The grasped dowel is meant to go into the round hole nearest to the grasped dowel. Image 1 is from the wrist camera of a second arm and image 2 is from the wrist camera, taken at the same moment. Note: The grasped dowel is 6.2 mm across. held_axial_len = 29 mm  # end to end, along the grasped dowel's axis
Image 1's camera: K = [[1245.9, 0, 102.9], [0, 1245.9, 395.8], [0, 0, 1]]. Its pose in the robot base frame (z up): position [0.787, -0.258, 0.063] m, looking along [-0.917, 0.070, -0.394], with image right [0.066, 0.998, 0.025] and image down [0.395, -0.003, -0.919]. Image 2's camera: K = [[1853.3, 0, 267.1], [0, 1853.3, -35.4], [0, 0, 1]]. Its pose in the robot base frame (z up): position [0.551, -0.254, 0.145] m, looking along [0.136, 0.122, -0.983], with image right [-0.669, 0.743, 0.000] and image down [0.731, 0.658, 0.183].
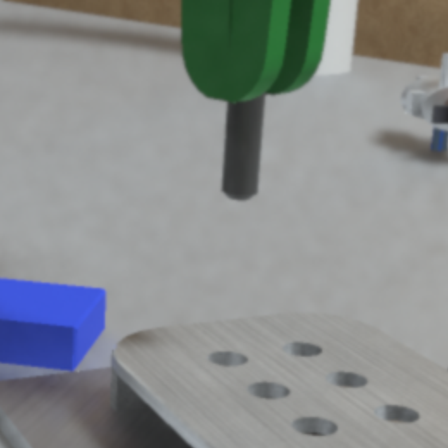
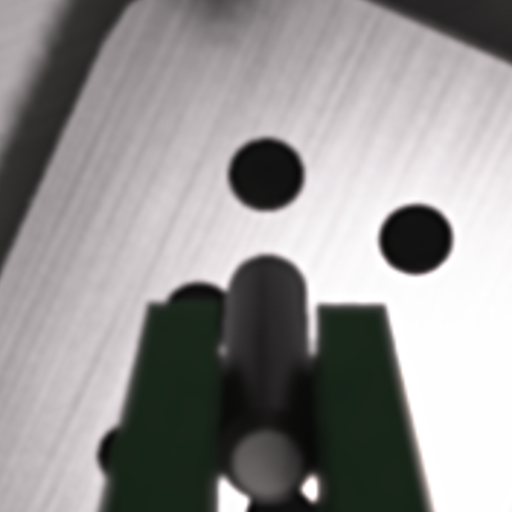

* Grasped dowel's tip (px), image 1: (239, 197)
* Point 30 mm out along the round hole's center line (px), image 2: (266, 294)
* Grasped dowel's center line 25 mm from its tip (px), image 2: (267, 431)
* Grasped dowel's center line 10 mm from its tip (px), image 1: (243, 136)
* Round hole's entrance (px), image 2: (266, 175)
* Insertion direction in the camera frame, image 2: [0.00, -0.18, 0.98]
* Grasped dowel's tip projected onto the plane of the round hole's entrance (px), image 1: (227, 358)
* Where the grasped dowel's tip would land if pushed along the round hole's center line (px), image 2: (267, 175)
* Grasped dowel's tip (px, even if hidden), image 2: (267, 287)
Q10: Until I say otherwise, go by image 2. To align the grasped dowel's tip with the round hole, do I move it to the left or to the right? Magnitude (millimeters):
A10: Left, 0.1 mm
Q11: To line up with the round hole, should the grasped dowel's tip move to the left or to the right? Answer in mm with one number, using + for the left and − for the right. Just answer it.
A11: 0.1
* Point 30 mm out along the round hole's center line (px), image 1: (239, 188)
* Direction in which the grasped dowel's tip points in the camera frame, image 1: [-0.03, 0.92, 0.40]
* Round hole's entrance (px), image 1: (227, 358)
